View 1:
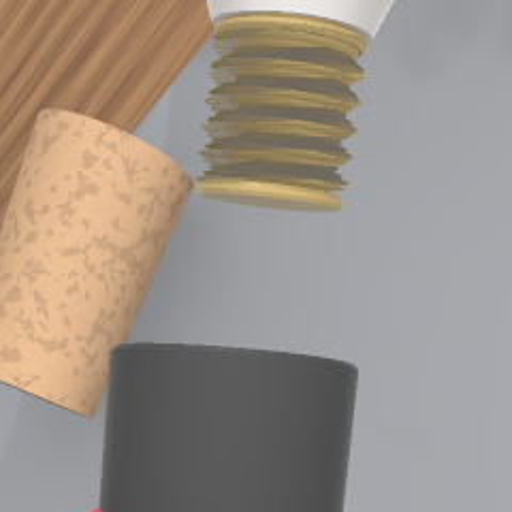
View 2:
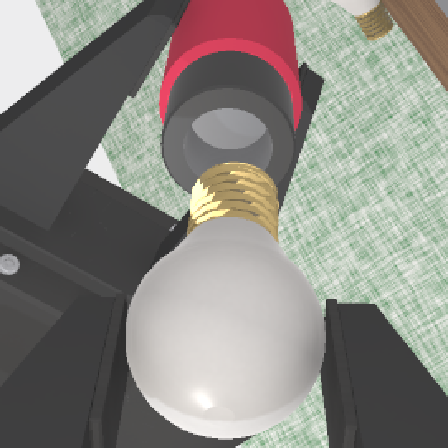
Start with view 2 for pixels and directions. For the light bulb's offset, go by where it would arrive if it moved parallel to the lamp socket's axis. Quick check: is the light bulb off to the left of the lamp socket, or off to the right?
It's off to the right.
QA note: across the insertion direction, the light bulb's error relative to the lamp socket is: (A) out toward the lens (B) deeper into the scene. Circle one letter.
B
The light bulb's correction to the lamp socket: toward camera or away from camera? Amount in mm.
Toward camera, 1 mm.
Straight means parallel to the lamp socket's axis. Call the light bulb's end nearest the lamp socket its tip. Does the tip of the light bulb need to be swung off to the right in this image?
No.
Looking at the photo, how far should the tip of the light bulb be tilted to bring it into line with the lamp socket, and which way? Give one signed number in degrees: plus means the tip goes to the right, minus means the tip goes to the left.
-2°
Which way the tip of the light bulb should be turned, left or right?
It should be turned to the left.
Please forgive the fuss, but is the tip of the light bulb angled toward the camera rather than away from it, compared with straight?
Yes
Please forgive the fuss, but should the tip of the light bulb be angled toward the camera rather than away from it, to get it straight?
No
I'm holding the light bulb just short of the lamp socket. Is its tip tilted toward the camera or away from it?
Toward the camera.
